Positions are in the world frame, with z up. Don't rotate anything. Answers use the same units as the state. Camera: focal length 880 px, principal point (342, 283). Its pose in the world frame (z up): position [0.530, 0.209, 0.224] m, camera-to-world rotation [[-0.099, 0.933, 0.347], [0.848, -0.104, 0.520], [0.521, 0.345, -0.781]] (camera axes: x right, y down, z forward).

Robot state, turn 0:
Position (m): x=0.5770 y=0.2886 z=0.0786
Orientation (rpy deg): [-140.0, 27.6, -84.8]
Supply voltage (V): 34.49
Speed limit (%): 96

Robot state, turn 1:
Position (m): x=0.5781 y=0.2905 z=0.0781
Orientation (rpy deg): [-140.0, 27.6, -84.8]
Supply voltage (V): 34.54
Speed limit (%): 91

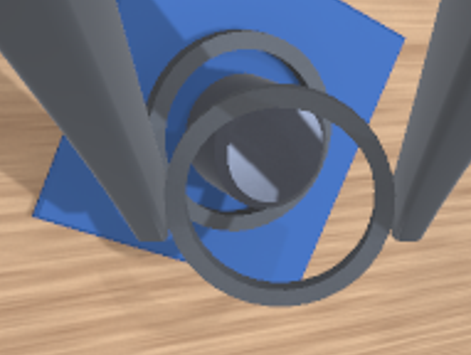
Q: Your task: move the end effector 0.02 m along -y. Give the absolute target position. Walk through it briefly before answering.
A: Now at x=0.5781 y=0.2905 z=0.0781
Move by x=0.0000 y=-0.0200 z=0.0000
x: 0.5781 + 0.0000 = 0.5781
y: 0.2905 - 0.0200 = 0.2705
z: 0.0781 + 0.0000 = 0.0781
Answer: x=0.5781 y=0.2705 z=0.0781

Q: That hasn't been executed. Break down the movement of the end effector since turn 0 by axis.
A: x=0.0011 y=0.0019 z=-0.0005

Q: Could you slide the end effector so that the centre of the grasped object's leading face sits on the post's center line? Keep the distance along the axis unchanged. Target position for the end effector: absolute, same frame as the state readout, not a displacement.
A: x=0.5718 y=0.2947 z=0.0781
